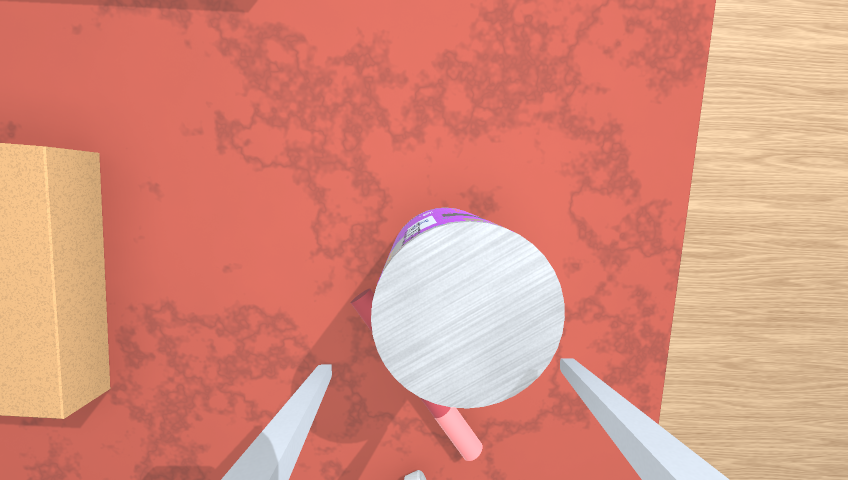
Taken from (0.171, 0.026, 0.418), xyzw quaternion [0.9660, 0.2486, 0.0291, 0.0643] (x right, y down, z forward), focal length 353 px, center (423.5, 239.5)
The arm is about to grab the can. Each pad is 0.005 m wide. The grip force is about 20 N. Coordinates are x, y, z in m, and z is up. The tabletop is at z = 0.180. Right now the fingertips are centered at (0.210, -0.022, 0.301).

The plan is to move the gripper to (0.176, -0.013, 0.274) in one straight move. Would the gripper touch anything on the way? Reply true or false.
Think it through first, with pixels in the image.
Path of the gripper's tip: (446, 366) to (380, 280)
Height above the table: 0.121 m to 0.094 m
After 0.019 m, a finger hits the can at (529, 318).
Answer: true

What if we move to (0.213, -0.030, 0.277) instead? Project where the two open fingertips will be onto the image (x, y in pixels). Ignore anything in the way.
(342, 358) and (532, 353)

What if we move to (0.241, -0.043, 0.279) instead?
(385, 414) and (572, 409)

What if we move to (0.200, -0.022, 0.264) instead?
(330, 317) and (507, 314)

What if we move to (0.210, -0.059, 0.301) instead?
(285, 453) and (507, 446)

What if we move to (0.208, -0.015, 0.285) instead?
(344, 330) and (549, 325)

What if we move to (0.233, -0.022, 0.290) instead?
(390, 381) and (597, 375)

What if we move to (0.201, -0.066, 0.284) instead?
(272, 426) and (469, 421)

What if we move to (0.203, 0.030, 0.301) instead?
(384, 230) and (624, 226)
